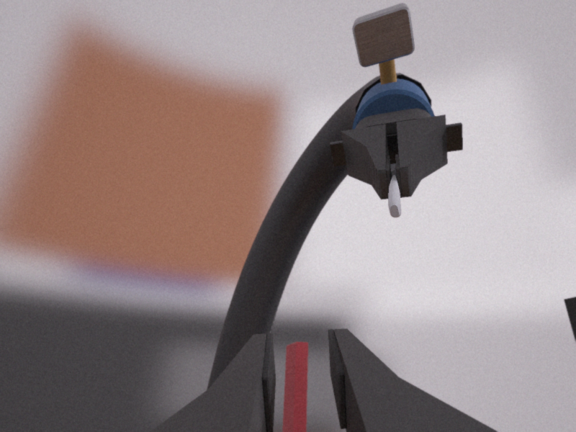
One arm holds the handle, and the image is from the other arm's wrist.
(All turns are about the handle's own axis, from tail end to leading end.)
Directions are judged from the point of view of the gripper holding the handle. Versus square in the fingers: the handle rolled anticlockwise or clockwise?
clockwise

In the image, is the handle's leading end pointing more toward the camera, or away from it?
toward
